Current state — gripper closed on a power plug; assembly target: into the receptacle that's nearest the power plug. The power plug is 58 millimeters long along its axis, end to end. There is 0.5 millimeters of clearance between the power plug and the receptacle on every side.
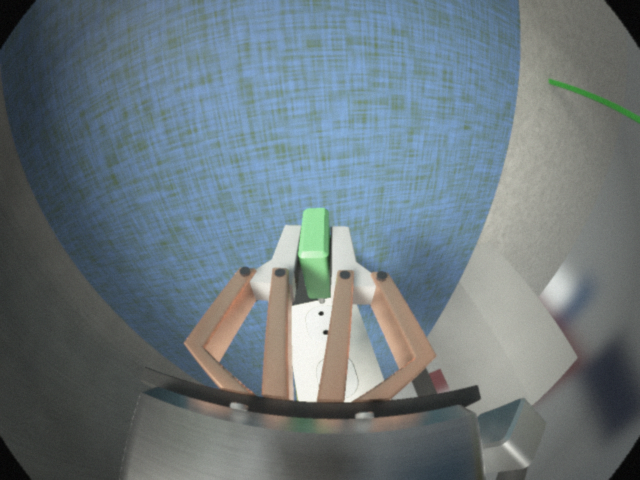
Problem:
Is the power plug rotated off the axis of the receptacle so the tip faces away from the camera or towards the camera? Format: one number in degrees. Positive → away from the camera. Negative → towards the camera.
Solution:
7
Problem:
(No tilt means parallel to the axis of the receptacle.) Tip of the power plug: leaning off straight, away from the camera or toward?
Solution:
Away
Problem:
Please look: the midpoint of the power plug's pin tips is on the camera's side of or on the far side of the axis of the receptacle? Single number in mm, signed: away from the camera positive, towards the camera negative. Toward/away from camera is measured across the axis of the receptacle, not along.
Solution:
-1
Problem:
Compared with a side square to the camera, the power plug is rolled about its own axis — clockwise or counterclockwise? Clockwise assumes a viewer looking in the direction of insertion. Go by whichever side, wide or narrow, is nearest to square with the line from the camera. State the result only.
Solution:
clockwise
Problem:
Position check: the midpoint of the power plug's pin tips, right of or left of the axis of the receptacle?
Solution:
right
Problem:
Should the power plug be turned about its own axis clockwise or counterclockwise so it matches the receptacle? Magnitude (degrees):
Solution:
13 deg counterclockwise
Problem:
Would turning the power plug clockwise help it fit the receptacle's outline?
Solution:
No.
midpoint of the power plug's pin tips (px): [322, 289]
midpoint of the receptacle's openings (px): [323, 322]
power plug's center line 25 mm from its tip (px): [319, 267]
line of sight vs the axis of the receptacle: 30 deg
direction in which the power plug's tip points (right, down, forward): [0.08, 0.67, 0.73]
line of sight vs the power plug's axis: 31 deg
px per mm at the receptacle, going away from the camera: 1.0
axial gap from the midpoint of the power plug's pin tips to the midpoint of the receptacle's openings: 46 mm
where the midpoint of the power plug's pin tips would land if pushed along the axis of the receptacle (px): [327, 322]
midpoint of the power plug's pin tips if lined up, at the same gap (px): [316, 289]
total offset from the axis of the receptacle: 4 mm
